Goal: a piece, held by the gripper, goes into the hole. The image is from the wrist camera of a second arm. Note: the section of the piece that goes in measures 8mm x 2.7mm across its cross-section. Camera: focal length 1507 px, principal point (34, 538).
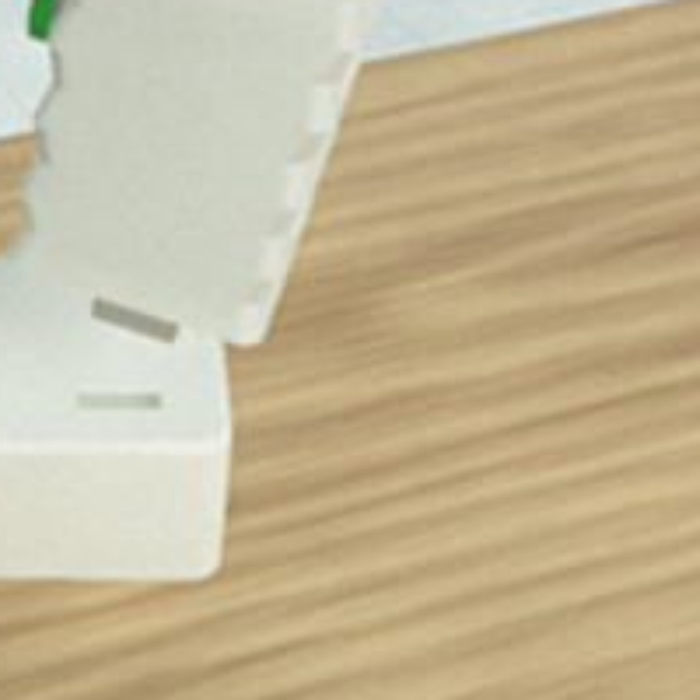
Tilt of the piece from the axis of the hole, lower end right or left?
Left

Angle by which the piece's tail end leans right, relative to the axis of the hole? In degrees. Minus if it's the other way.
11.0

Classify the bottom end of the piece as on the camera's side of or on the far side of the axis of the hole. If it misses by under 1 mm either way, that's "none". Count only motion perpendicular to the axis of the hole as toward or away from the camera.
Camera's side

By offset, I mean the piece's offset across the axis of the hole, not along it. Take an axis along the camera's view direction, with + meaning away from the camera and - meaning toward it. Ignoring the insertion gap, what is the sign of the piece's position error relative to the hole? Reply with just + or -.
-
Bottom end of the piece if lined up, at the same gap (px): (123, 240)
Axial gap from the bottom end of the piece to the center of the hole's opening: 20 mm
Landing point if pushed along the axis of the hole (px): (130, 484)

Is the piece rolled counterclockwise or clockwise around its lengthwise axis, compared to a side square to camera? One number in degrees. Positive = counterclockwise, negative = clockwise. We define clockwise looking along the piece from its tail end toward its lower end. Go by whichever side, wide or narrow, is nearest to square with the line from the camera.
-6.4

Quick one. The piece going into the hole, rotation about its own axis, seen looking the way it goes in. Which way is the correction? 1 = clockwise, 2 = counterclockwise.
2

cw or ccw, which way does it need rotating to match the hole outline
ccw
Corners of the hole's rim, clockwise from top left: (81, 389), (158, 390), (159, 407), (80, 407)
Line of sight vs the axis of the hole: 51.0 degrees
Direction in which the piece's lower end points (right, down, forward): [-0.17, 0.70, 0.69]
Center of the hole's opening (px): (119, 398)
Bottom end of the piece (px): (135, 323)
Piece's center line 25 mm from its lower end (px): (203, 70)
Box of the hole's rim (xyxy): [80, 389, 159, 407]
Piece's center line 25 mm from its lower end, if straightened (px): (143, 66)
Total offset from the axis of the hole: 14 mm
